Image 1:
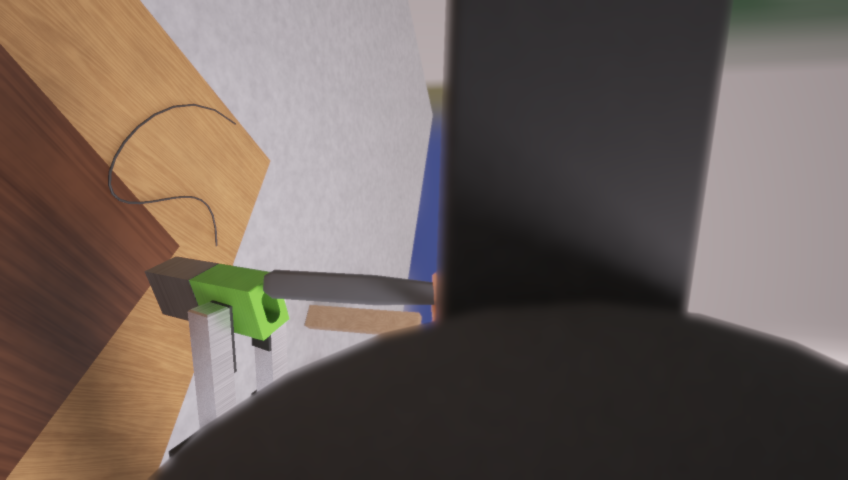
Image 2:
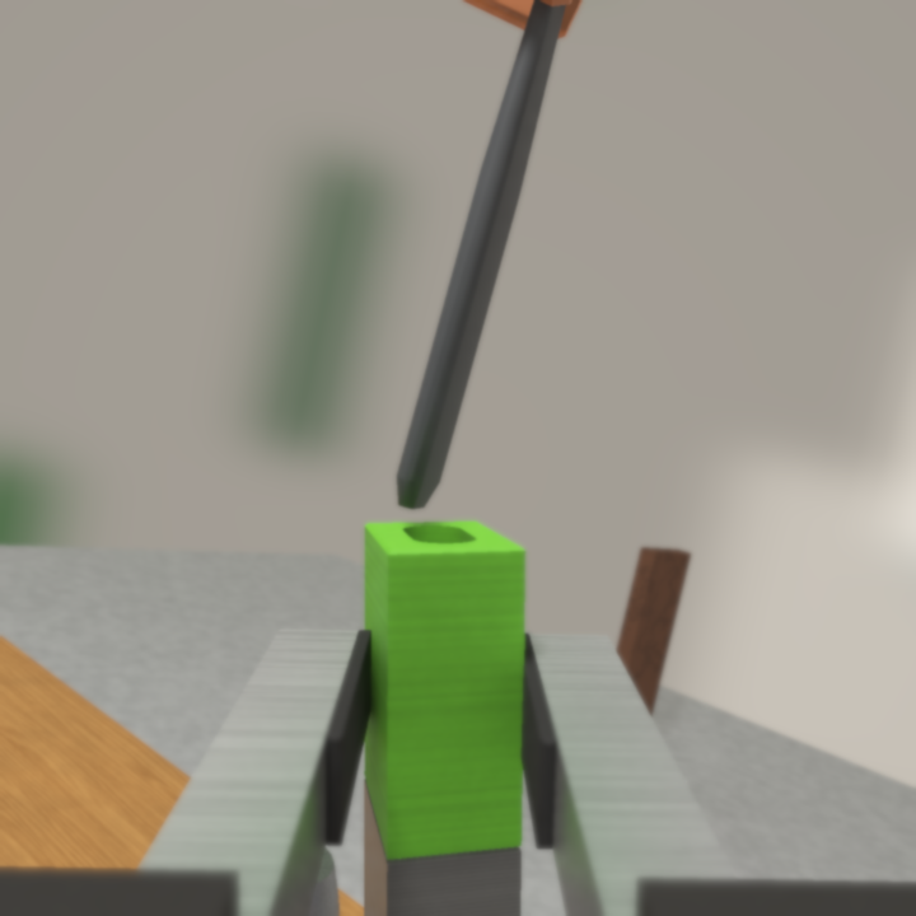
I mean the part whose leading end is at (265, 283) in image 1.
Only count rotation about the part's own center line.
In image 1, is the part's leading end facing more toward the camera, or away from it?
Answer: Away

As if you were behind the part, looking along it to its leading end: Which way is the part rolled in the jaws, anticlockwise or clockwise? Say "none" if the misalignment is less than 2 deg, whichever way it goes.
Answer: Clockwise
